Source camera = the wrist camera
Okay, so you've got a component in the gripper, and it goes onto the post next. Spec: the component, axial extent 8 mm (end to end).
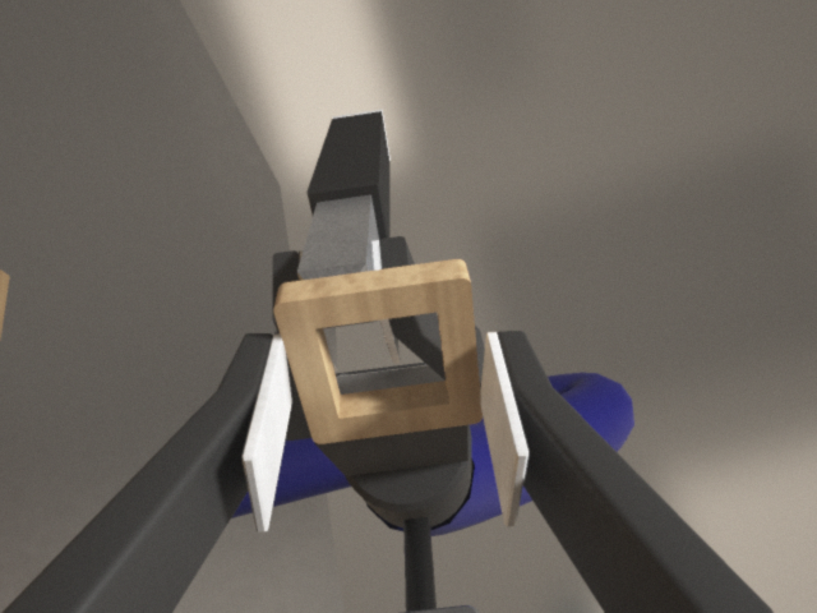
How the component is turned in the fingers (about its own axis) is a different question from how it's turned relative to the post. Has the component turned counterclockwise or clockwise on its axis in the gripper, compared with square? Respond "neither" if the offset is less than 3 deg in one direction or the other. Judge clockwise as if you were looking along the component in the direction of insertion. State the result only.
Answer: counterclockwise
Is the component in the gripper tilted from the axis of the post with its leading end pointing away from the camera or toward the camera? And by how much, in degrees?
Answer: 3 deg toward
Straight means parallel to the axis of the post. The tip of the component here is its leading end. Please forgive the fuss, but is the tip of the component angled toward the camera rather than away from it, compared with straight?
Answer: Yes
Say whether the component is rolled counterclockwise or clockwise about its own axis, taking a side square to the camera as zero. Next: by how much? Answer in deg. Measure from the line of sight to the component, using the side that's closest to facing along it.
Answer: 7 deg counterclockwise
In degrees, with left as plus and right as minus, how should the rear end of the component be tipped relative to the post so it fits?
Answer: +2°
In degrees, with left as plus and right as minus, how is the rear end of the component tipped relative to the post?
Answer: -2°
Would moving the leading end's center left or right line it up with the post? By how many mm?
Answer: 11.6 mm left
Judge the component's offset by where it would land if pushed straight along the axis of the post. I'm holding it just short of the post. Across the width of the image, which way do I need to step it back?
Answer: To the left.
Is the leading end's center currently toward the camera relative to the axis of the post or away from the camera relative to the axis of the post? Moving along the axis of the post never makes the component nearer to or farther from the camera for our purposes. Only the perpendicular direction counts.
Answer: away
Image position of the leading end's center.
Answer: (384, 345)
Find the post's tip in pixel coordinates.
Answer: (337, 301)
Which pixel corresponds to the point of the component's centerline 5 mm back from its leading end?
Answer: (385, 358)
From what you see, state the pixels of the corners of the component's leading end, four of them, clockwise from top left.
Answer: (276, 283), (465, 257), (477, 399), (316, 420)
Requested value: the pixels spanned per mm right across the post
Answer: 4.4
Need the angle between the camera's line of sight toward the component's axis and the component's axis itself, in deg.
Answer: 37
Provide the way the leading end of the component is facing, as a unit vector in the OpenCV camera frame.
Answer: [-0.05, -0.55, 0.84]
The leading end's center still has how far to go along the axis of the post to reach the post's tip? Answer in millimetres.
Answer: 3.8 mm
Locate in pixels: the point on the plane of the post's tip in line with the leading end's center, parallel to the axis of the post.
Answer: (384, 336)
